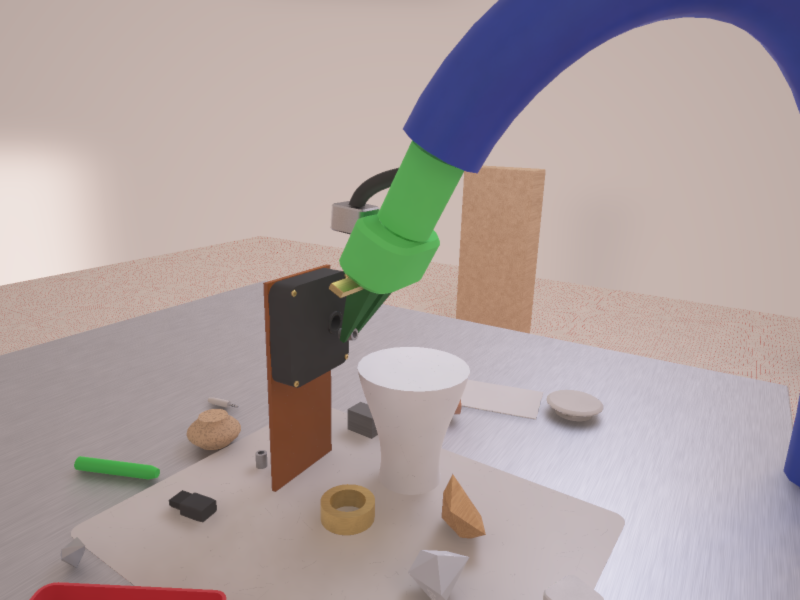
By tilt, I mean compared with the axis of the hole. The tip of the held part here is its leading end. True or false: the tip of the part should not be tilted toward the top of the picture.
False

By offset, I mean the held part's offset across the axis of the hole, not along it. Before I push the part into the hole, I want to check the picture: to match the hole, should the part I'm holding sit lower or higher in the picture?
higher

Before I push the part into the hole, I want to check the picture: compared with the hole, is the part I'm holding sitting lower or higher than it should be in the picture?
lower

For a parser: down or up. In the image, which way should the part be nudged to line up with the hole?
up
